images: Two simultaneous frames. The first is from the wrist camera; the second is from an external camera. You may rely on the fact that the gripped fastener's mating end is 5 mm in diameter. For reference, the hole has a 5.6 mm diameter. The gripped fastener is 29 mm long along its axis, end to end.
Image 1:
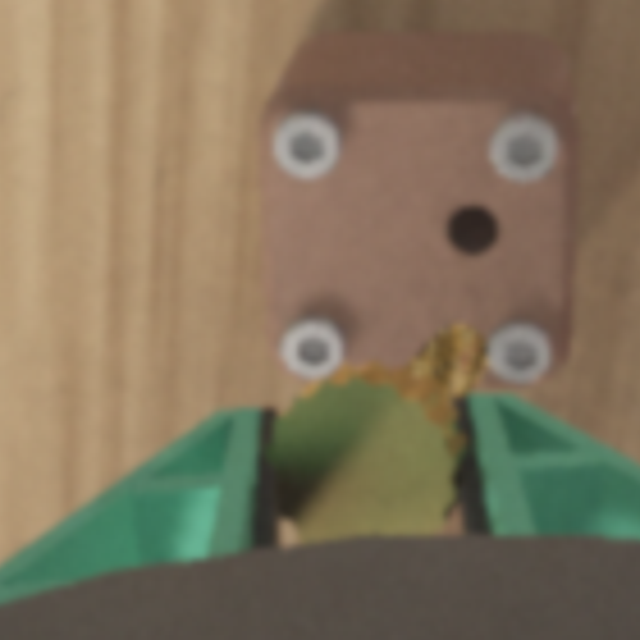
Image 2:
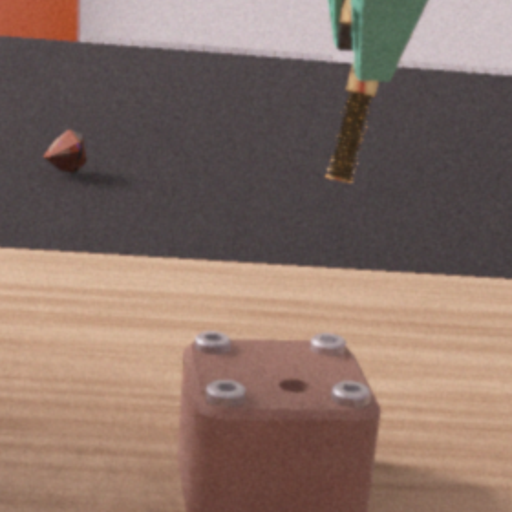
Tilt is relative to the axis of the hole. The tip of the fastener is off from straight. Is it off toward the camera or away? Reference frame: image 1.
away
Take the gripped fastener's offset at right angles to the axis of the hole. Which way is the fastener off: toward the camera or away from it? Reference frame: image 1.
Toward the camera, 4.2 mm.
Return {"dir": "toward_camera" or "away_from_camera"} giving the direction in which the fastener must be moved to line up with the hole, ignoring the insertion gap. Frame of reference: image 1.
{"dir": "away_from_camera"}
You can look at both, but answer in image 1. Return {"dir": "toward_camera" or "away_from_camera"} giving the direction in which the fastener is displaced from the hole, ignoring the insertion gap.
{"dir": "toward_camera"}
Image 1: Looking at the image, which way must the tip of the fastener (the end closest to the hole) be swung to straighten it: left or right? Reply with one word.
left
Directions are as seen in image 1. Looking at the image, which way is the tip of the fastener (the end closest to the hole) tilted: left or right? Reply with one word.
right
